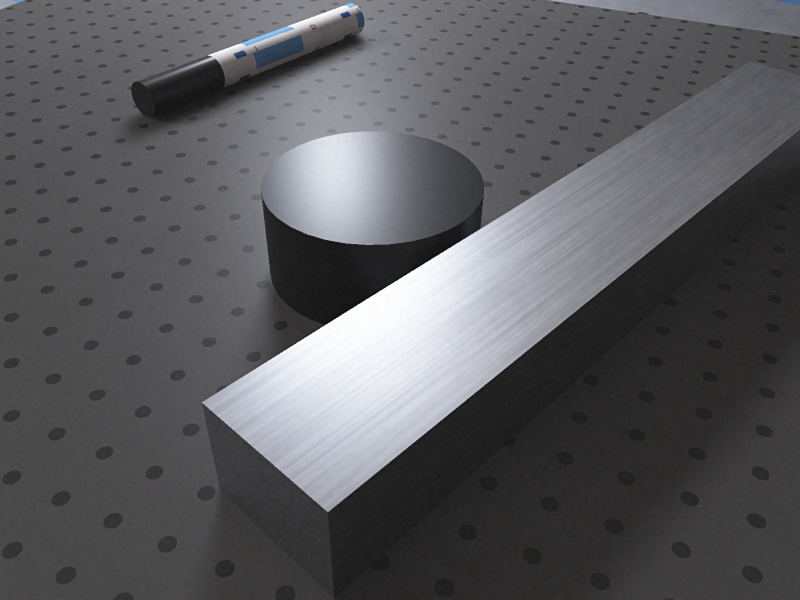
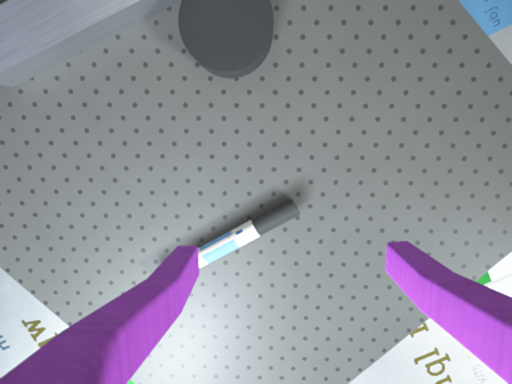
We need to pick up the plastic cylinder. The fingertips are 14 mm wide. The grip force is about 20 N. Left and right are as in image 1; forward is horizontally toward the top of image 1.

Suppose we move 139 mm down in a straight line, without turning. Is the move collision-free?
Yes
